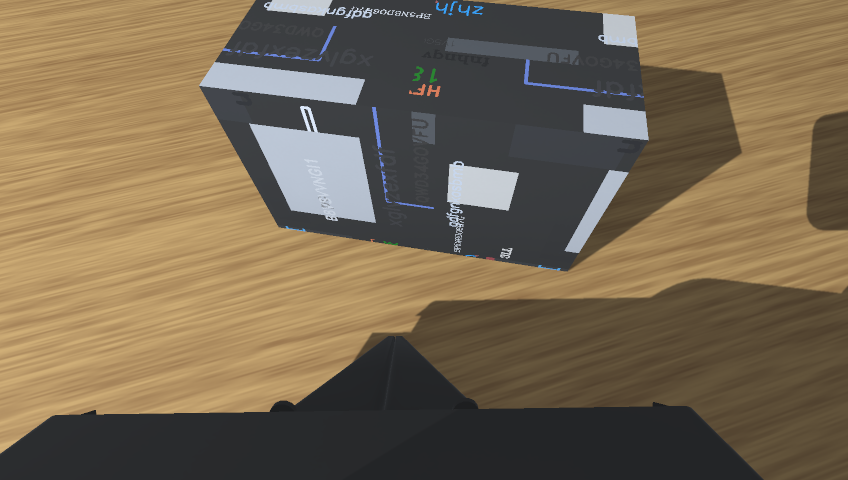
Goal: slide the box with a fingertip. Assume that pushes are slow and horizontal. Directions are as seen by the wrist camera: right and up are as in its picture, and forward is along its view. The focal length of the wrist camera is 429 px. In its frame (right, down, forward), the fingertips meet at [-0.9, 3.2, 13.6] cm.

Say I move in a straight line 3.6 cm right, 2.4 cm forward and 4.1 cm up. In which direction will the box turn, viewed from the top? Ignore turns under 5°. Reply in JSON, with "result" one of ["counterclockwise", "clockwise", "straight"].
{"result": "counterclockwise"}
